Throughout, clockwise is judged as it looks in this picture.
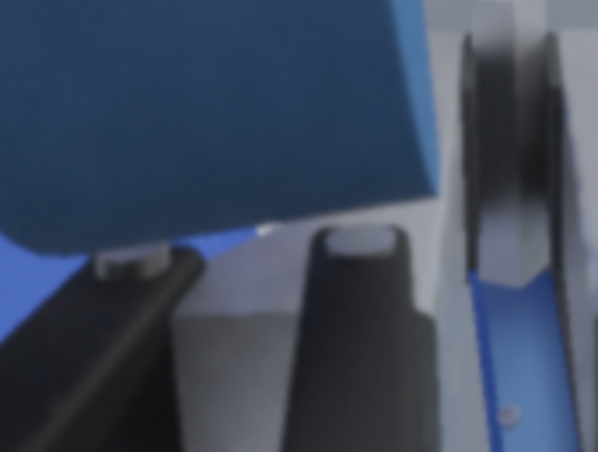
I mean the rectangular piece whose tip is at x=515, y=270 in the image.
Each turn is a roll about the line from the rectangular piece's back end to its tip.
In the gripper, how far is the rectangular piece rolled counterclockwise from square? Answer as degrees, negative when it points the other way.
-27.8

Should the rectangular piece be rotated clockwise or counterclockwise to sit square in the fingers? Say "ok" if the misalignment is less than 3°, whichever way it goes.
Counterclockwise
